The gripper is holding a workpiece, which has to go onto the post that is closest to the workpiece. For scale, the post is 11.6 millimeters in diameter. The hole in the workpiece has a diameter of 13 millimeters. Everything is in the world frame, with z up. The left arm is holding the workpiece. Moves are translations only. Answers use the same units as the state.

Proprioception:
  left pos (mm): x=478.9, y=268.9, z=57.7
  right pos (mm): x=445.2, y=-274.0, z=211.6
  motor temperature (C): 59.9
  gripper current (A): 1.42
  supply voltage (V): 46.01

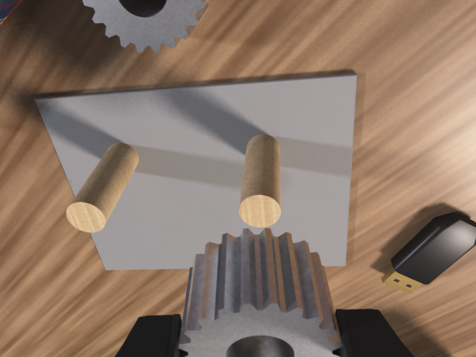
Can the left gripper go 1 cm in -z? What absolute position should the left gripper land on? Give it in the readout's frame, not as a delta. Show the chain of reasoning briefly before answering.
Now at x=478.9, y=268.9, z=57.7
Move by x=0.0, y=0.0, z=-10.0
x: 478.9 + 0.0 = 478.9
y: 268.9 + 0.0 = 268.9
z: 57.7 - 10.0 = 47.7
=> x=478.9, y=268.9, z=47.7
